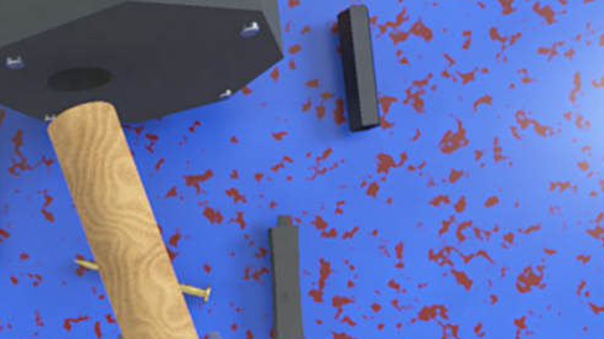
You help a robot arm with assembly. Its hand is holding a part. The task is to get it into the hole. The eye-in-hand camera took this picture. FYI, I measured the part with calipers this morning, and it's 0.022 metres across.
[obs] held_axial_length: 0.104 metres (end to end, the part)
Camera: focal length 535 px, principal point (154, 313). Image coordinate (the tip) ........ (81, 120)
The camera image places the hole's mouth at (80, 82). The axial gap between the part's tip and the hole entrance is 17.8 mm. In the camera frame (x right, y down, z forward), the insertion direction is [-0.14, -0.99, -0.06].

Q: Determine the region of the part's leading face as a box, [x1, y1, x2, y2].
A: [47, 102, 114, 137]
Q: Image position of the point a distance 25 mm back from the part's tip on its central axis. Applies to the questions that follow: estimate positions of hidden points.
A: (108, 195)
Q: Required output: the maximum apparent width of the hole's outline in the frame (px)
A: 65 px
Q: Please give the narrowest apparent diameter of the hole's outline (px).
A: 25 px
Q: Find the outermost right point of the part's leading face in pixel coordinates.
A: (114, 110)
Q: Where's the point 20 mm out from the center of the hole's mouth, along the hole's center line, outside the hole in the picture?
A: (88, 140)
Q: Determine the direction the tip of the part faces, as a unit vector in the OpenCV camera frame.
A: [-0.34, -0.94, 0.02]
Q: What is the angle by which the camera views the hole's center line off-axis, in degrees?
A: 69°
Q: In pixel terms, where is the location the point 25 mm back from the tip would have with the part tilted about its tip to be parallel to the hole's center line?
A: (92, 200)
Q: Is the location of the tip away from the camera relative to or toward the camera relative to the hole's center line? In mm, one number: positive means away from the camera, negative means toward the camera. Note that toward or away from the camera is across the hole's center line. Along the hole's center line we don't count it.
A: -15.8
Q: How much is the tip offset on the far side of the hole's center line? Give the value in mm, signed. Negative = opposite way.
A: -15.8
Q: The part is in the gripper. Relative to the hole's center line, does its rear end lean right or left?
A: Right
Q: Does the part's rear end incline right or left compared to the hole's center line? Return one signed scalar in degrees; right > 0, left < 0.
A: 12
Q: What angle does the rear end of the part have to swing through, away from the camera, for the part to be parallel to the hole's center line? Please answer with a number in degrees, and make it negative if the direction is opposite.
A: 6
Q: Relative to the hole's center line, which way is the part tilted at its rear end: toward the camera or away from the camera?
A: Toward
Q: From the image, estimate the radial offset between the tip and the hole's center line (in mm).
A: 15.9 mm
